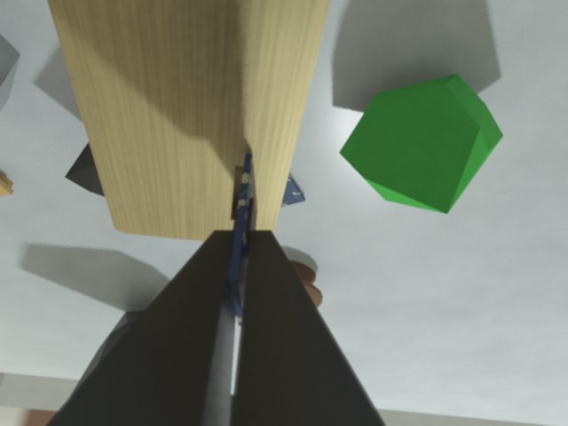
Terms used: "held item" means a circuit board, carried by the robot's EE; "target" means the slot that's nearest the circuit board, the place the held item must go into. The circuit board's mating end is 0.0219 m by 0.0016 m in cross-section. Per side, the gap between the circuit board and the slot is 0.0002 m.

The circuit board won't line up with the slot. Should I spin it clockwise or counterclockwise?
Spin it 9° clockwise.
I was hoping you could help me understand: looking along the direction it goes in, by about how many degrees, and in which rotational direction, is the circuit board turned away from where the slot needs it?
9° counterclockwise
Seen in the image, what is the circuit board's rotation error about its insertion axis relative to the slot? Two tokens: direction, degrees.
anticlockwise 9
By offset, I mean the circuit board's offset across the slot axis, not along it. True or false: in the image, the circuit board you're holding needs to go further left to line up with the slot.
True
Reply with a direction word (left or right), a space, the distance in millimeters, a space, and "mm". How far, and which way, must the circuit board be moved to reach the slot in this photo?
left 3.5 mm
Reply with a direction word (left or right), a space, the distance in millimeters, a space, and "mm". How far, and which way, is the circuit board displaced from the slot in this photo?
right 3.5 mm
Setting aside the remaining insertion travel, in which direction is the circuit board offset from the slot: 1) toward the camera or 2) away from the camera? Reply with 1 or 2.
1
